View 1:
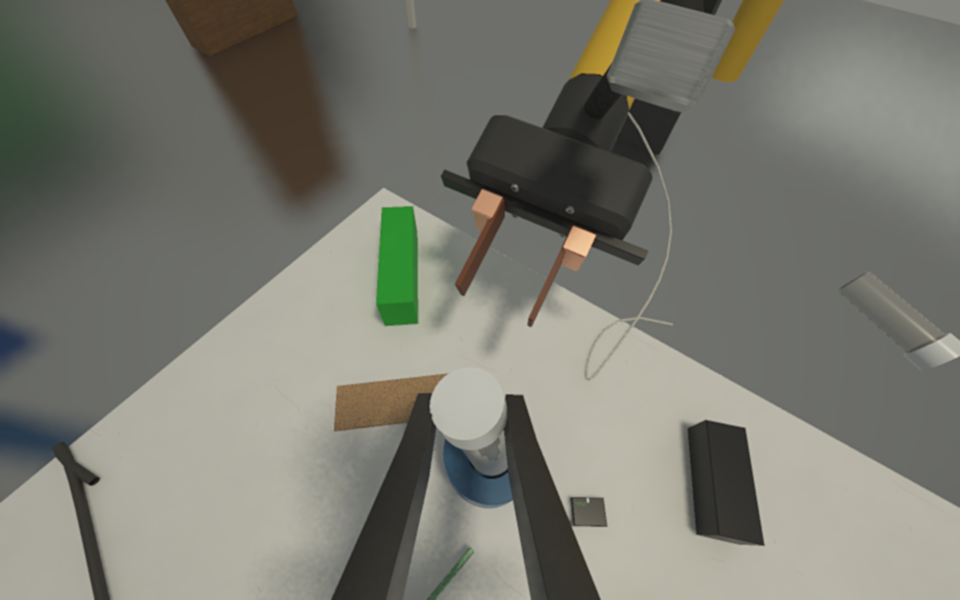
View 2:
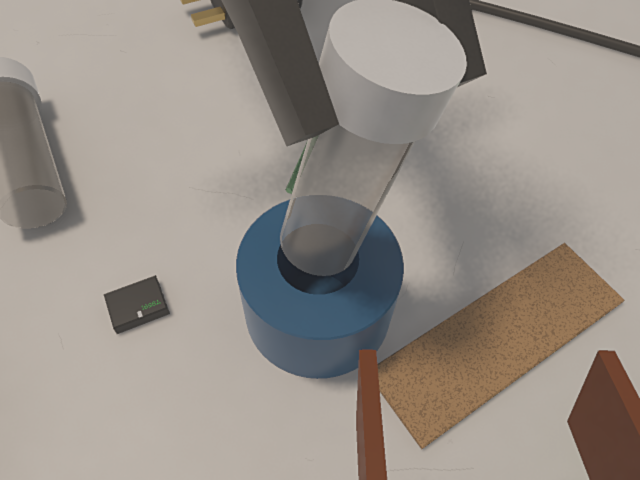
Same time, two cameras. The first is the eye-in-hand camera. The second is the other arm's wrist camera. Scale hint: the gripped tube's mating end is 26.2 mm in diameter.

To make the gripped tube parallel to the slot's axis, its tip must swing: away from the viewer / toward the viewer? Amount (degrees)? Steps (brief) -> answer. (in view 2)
If it were straight, the gripped tube would be seen about 33° from end-on
It's seen about 35° from end-on
Its top leans 35 - 33 = 2° away from the viewer, so its tip points toward the viewer
=> away, 2 degrees

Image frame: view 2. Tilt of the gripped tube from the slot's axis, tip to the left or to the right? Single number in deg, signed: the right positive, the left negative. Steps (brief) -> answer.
Tip at [317, 243]
50 mm back along its center line: [358, 142]
If it were straight, that would be at [321, 140]
The difference has a component of 37.2 px to the right
At about 3.79 px/mm, that's 37.2 / 3.79 = 9.8 mm
Its top leans asin(9.8 / 50) = 11° that way, so its tip points to the left
=> -11

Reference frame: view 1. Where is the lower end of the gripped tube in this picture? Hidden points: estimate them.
[491, 451]

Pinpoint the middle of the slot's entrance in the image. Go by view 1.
[491, 453]

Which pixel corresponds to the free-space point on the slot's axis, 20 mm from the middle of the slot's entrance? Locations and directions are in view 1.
[493, 447]

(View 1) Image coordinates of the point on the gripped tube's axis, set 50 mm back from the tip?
[478, 425]

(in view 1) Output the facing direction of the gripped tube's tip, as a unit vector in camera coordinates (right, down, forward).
[0.15, 0.58, 0.80]

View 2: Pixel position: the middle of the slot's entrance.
[318, 257]

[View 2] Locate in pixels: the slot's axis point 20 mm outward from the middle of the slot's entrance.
[319, 225]

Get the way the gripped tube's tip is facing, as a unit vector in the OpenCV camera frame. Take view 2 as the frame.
[-0.22, 0.54, 0.81]

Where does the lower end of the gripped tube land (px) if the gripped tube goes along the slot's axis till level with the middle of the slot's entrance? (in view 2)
[317, 256]

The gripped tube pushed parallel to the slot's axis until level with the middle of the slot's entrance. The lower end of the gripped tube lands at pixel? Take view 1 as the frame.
[491, 454]
